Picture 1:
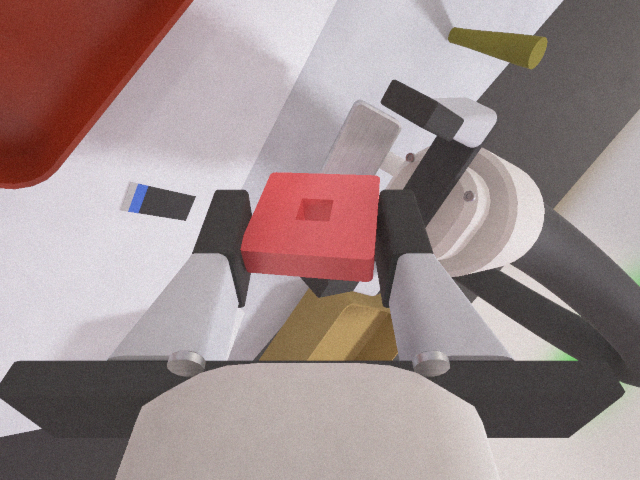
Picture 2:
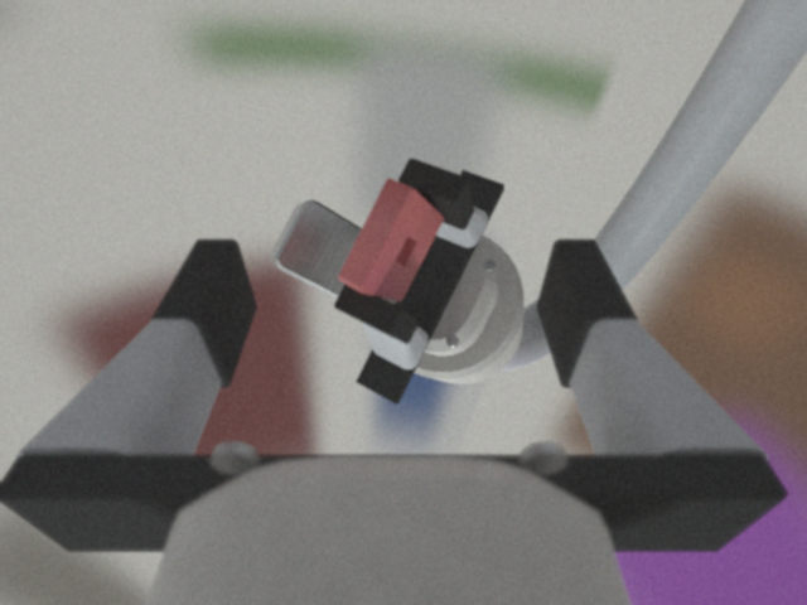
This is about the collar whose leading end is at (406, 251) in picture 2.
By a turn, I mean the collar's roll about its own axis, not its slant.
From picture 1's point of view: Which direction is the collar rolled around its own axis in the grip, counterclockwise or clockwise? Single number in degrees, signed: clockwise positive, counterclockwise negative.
9

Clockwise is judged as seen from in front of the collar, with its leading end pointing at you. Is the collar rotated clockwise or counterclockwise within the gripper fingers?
Counterclockwise

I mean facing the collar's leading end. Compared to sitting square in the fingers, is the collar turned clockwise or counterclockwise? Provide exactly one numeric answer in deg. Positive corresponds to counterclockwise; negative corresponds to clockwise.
9

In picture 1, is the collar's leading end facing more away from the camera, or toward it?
Away
